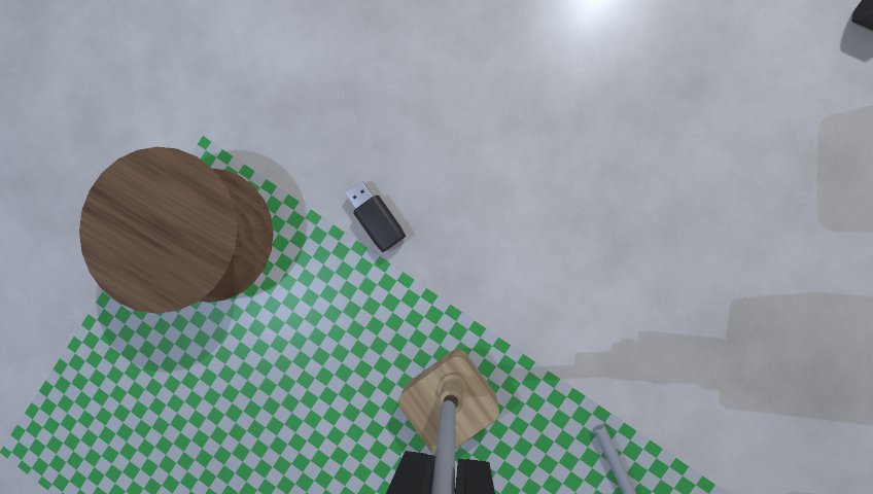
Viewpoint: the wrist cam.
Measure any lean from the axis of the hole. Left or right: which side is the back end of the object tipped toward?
Right
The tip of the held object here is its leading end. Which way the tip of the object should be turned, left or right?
It should be turned to the right.
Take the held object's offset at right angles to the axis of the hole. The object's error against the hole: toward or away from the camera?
Away
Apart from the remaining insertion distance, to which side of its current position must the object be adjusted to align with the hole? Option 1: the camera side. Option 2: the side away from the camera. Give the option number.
1
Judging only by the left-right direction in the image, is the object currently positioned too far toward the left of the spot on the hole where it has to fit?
Yes
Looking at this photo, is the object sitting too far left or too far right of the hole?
It's sitting too far left.
